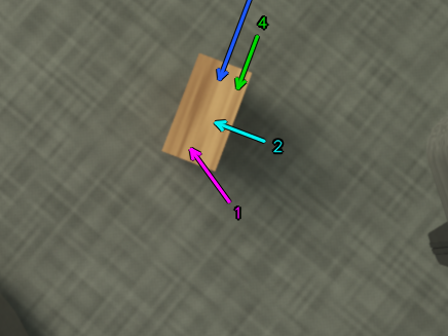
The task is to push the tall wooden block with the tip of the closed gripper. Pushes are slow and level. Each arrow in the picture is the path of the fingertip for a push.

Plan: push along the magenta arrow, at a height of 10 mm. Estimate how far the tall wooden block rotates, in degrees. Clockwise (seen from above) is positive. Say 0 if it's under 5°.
22
